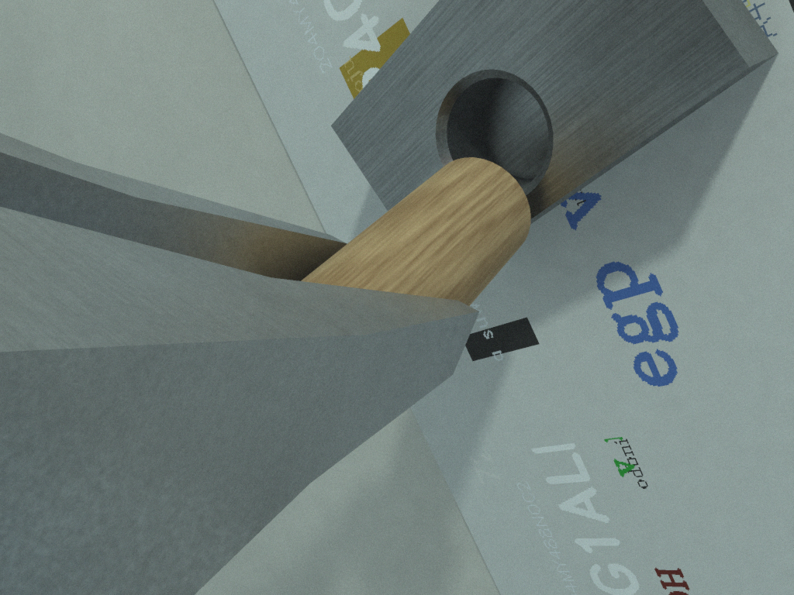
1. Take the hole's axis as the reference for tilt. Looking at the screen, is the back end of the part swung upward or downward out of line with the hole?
downward

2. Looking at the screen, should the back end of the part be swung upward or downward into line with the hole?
upward

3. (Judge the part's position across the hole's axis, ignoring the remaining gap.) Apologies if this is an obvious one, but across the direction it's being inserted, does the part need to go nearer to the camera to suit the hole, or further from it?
nearer

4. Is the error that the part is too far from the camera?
Yes

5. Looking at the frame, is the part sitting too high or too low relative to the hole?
Too low
